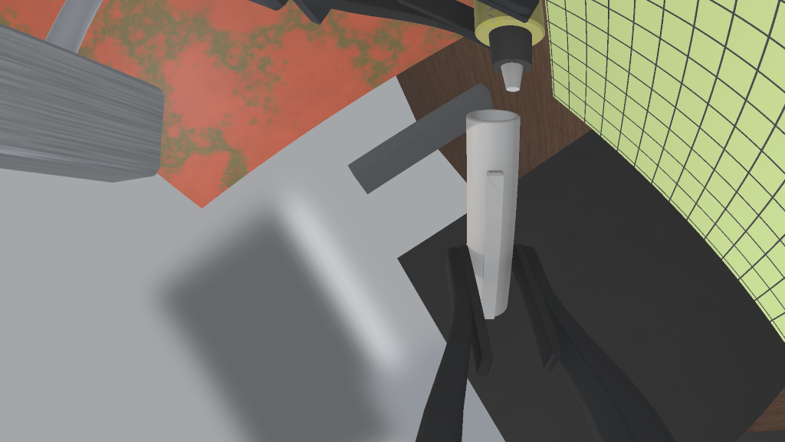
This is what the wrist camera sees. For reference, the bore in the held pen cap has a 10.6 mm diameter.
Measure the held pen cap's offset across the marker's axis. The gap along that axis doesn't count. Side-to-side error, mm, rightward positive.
-5 mm
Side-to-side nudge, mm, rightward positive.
5 mm
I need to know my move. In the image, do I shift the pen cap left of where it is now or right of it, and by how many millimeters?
Right of it, 5 mm
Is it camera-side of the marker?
No.
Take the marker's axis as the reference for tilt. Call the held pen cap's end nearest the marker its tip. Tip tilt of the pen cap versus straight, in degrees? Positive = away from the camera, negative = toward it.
-30.1°
